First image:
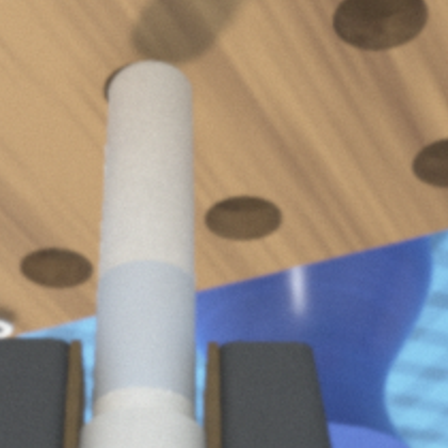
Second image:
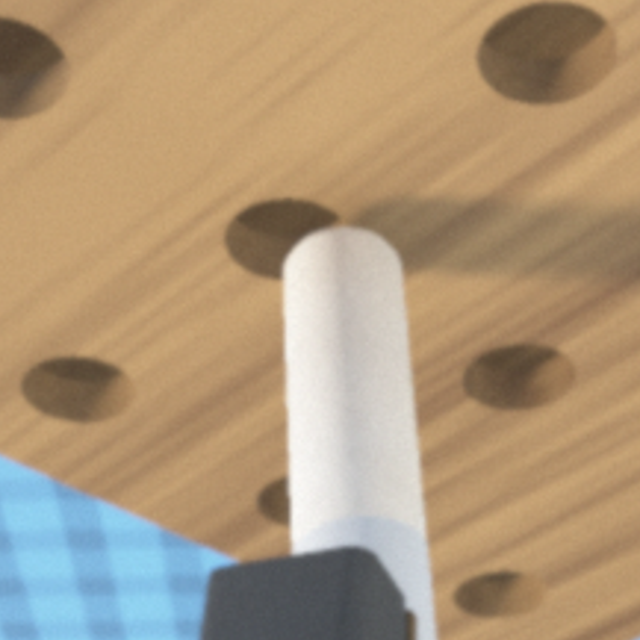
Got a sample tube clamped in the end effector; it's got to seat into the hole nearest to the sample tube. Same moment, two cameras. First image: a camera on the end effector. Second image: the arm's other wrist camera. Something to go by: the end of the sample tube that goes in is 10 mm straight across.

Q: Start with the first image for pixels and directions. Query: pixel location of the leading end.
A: (151, 87)
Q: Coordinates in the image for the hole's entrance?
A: (147, 91)
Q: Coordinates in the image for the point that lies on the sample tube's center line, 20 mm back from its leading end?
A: (148, 221)
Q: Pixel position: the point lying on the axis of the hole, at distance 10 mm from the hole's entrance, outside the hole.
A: (146, 154)
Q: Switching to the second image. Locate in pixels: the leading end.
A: (342, 262)
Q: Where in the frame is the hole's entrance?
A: (287, 240)
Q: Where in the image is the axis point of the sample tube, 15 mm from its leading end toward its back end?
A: (350, 404)
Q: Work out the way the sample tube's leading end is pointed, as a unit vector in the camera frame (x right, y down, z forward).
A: [-0.06, -0.76, 0.64]
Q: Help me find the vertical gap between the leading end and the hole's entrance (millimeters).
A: 4
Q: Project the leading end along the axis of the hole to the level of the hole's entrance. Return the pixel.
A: (341, 231)
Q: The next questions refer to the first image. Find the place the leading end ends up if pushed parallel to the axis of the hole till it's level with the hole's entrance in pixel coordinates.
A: (151, 65)
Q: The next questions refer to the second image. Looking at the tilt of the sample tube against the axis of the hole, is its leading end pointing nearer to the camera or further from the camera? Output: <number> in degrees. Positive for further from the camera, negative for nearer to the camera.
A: 0.7
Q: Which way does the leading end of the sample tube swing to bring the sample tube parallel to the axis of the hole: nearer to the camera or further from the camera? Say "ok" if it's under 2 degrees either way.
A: ok
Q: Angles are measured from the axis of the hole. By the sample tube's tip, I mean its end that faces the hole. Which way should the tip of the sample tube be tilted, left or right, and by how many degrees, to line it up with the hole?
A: Right, 1.9 degrees
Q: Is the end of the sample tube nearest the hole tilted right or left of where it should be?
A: left
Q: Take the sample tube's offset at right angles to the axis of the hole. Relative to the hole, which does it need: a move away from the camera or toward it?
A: away
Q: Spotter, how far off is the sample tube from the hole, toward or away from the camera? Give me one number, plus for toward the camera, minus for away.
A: +1 mm
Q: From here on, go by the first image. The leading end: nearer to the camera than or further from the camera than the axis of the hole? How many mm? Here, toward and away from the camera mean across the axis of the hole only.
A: 5 mm nearer
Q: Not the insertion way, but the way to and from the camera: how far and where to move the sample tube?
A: 5 mm farther from the camera
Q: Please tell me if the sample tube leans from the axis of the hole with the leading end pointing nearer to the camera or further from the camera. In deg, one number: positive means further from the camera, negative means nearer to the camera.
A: 2.1
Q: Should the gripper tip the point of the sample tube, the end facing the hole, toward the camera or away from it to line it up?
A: Toward the camera
